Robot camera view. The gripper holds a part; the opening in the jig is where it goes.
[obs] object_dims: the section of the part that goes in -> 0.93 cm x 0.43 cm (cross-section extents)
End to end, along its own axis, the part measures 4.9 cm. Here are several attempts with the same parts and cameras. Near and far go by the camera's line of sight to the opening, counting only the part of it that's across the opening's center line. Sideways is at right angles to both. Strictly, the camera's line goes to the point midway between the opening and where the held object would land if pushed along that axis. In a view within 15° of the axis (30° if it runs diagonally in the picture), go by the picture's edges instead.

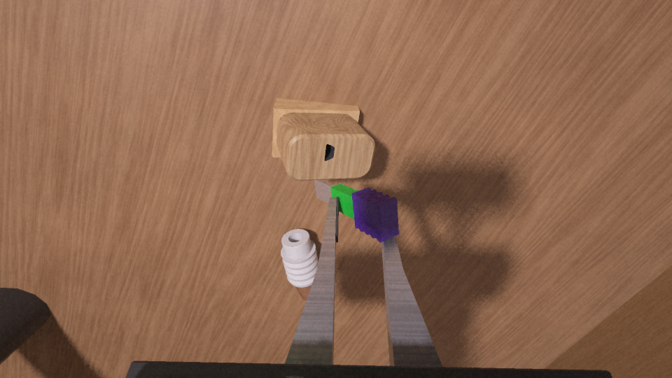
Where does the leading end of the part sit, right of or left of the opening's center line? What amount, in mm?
13.3 mm left

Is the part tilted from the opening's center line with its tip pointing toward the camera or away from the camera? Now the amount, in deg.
5 deg away

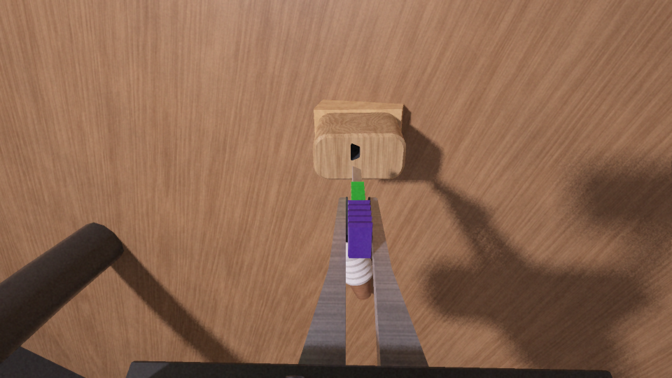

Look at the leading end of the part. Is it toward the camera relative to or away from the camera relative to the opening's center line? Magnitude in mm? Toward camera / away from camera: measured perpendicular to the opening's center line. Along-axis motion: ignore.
0.0 mm

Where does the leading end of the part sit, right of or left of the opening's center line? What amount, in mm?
0.0 mm

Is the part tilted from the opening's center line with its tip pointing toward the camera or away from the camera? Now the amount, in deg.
0 deg

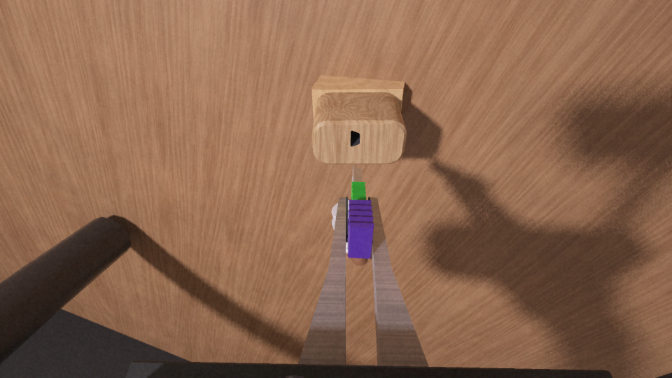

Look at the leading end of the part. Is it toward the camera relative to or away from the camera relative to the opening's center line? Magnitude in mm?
2.7 mm away

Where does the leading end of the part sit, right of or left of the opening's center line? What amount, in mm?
0.2 mm left

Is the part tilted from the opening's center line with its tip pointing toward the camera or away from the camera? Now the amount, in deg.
9 deg away

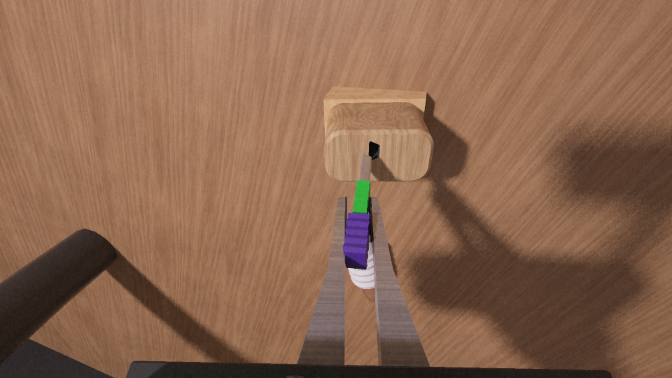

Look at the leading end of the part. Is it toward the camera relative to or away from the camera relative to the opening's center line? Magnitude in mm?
2.1 mm away

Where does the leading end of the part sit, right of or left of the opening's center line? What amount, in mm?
3.8 mm left

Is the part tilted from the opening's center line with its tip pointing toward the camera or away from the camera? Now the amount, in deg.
18 deg toward

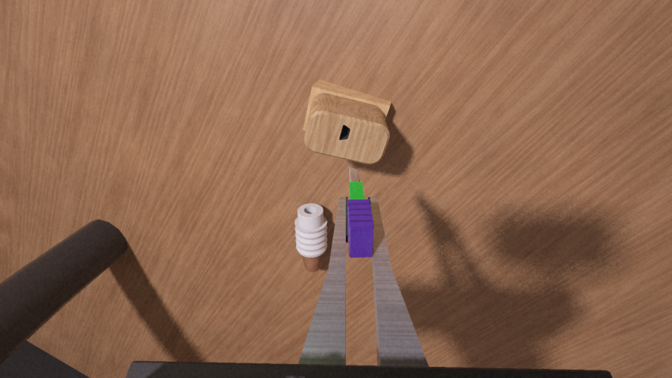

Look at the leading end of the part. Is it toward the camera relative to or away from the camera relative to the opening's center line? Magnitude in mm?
1.4 mm away

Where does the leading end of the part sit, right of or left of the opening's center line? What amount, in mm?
3.0 mm right

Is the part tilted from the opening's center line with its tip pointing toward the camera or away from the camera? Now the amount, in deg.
2 deg away

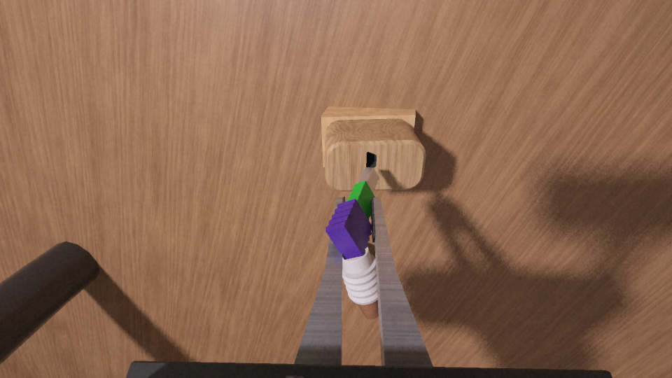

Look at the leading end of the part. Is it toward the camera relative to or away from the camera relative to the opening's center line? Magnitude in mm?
1.5 mm away

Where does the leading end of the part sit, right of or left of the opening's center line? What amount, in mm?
1.0 mm left

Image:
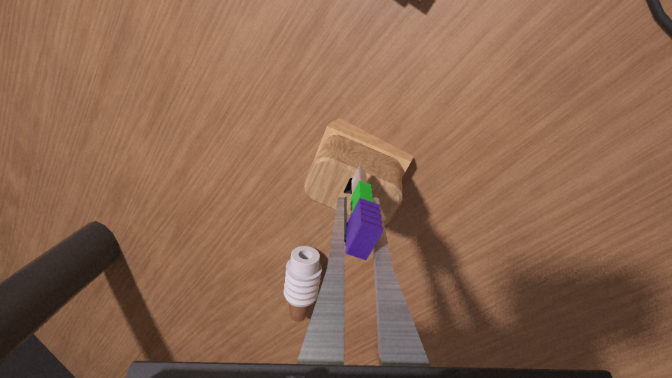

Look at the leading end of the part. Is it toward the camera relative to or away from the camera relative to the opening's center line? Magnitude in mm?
12.5 mm toward

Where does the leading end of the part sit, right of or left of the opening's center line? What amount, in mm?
2.5 mm right

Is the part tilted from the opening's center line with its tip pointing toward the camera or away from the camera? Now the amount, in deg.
1 deg toward

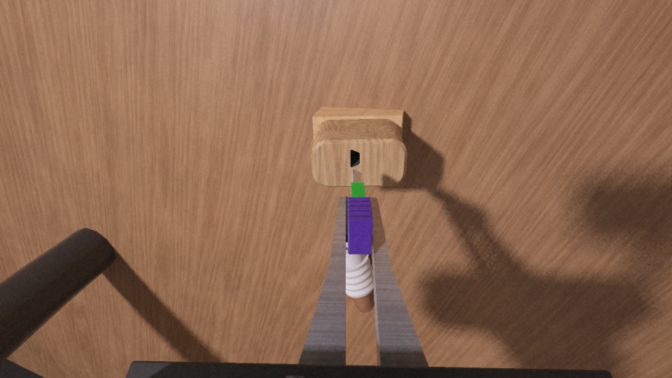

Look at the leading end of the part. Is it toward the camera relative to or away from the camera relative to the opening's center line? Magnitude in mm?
1.5 mm away

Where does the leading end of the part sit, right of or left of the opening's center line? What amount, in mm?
0.2 mm right

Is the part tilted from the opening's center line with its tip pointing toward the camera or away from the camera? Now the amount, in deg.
3 deg away
